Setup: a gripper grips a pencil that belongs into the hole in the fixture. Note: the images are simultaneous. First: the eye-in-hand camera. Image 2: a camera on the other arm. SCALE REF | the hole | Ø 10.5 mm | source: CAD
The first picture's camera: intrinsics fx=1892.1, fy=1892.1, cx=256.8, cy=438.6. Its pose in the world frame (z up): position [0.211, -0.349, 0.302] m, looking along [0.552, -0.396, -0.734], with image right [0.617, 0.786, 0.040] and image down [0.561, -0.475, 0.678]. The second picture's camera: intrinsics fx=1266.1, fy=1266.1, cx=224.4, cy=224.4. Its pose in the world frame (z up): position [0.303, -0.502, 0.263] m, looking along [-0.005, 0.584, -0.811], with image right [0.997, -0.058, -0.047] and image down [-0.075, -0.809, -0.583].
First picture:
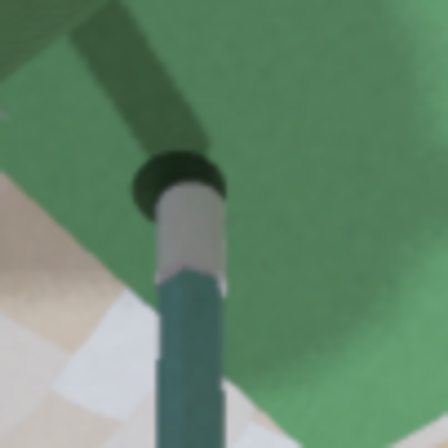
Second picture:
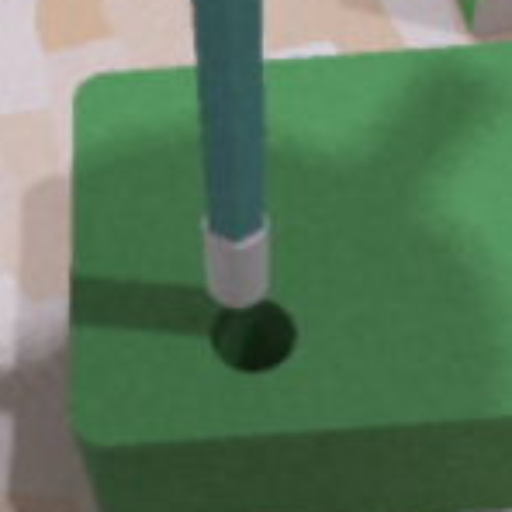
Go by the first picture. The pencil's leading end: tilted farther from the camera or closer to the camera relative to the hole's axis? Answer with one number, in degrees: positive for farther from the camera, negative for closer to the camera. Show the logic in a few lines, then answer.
If it were straight, the pencil would be seen about 36° from end-on
It's seen about 38° from end-on
Its rear end leans 38 - 36 = 2° farther from the camera, so its leading end points closer to the camera
Answer: -2
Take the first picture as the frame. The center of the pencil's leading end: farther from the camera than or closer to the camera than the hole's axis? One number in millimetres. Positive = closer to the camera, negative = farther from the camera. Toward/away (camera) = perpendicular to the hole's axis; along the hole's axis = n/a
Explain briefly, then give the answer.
The first picture: leading end at (191, 204), hole at (179, 190)
The second picture: leading end at (237, 286), hole at (253, 334)
Let g be the gap along the axis, d the offset away from the first picture's camera, and s the offset to the right in the first picture
s ≈ 1.3 mm
In the first picture it looks 1.5 mm out along the axis: 0.58 g + 0.82 d = 1.5
In the second picture it looks 5.7 mm out along the axis: 0.51 g - 0.52 d + 0.68 s = 5.7
Solving: g = 6.6 mm, d = -2.8 mm
Answer: 2.8
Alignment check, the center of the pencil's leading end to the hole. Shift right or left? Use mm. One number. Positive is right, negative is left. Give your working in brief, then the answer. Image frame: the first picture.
Leading end at (191, 204), hole at (179, 190)
Gap along the axis ≈ 6.6 mm
Pushed straight in, it lands at (190, 168)
Its miss has a component of 11.6 px right
Scale that way ≈ 9.21 px/mm
Offset = 11.6 / 9.21 = 1.3 mm
Answer: -1.3
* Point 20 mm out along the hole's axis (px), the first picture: (181, 305)
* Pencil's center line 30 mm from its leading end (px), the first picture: (190, 400)
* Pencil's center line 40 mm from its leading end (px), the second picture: (228, 59)
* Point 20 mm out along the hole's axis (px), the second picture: (247, 239)
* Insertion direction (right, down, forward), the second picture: [0.05, 0.58, 0.81]
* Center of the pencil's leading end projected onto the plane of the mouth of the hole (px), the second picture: (239, 315)
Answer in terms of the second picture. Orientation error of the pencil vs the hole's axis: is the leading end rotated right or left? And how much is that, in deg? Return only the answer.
Left, 1°
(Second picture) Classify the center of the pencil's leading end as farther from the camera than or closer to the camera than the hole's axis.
Farther
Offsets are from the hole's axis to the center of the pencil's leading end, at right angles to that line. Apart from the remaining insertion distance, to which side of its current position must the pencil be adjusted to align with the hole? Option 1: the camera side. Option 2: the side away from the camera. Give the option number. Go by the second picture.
1
